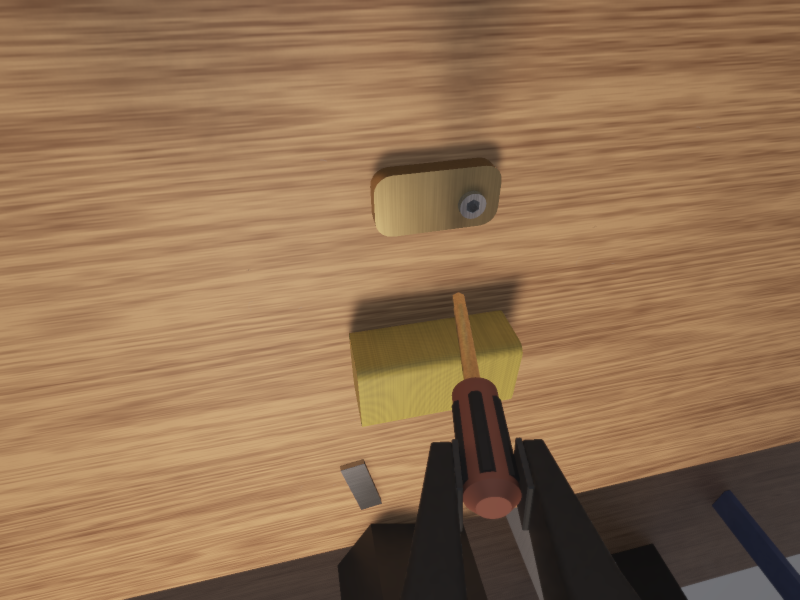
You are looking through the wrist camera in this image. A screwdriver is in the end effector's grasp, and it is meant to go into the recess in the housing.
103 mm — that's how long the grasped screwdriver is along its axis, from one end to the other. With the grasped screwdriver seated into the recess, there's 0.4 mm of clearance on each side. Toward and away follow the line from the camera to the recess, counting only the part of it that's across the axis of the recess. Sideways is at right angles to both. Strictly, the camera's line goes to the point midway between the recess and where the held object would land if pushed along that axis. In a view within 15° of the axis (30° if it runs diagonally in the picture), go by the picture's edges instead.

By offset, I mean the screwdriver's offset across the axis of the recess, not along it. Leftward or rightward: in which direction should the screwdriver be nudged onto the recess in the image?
Rightward
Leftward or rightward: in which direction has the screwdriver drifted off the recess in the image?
Leftward
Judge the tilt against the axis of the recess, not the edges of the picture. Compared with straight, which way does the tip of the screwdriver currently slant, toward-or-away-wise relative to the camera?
Away from the camera
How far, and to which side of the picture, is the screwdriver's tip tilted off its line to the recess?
8° to the right
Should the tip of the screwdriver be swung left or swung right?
It should be swung left.
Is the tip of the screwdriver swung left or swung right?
It's swung right.
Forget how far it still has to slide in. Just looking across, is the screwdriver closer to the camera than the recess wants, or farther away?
farther away
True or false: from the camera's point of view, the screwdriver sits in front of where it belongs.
False
